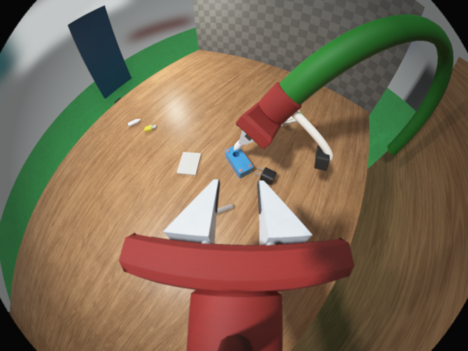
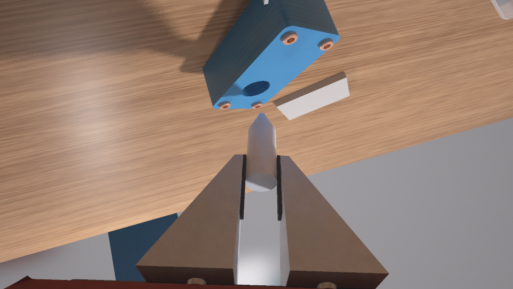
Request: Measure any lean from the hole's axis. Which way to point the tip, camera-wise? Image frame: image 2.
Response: Toward the camera.
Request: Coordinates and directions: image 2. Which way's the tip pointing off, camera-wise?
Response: Away from the camera.
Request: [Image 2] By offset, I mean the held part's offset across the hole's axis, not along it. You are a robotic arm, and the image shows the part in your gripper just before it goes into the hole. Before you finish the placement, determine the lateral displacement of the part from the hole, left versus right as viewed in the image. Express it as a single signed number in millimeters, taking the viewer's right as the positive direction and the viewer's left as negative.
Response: -1.1 mm
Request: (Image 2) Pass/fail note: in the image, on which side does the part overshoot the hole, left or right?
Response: Left
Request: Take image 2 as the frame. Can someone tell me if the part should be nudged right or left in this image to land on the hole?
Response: It should be nudged right.
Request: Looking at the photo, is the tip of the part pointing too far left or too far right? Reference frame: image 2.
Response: It's pointing too far right.
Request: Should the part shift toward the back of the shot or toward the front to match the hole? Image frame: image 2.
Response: Toward the front
